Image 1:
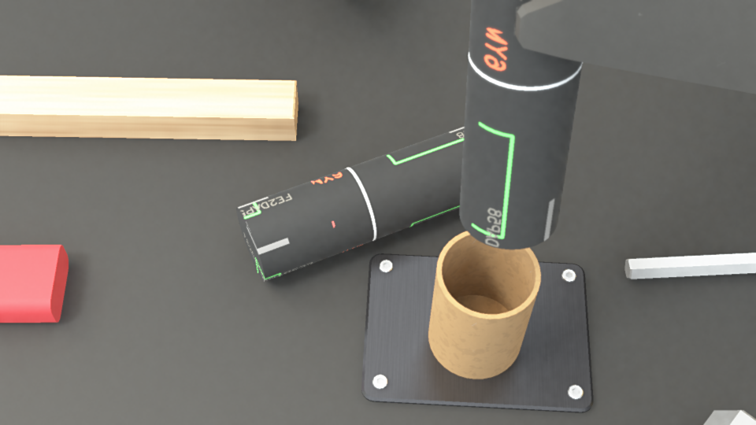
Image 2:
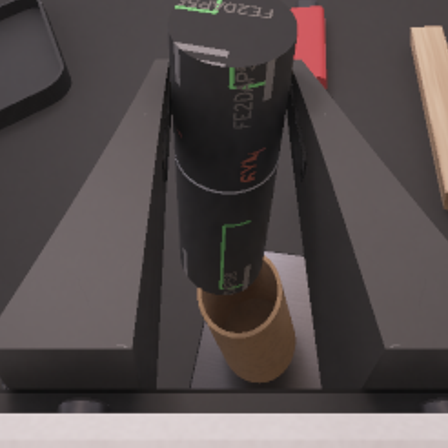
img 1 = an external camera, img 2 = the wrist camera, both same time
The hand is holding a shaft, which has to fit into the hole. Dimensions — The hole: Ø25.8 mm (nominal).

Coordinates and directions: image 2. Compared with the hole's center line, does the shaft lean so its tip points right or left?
left
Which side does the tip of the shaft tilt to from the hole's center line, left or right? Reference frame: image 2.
left
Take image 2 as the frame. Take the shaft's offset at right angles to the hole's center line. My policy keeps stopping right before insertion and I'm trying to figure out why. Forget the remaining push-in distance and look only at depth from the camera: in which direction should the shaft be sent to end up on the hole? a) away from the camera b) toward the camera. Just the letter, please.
a
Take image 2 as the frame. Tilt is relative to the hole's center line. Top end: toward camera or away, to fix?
away
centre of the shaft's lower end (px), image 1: (508, 213)
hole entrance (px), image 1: (488, 272)
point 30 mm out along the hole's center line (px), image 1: (501, 213)
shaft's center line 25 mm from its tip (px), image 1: (516, 137)
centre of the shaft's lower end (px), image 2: (221, 251)
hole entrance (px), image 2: (239, 289)
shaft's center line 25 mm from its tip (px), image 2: (223, 203)
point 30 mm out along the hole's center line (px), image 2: (221, 243)
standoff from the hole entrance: 29.2 mm
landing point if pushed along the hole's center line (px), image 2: (239, 295)
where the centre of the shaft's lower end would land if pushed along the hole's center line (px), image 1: (495, 271)
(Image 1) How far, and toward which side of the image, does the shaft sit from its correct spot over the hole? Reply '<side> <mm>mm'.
right 1.8mm
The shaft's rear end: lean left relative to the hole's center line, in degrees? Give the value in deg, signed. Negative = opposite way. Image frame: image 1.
5
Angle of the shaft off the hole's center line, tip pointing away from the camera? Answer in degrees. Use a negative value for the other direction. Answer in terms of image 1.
-12
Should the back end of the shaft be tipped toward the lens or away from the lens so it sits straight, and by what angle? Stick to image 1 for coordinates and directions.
Toward the lens, 12°
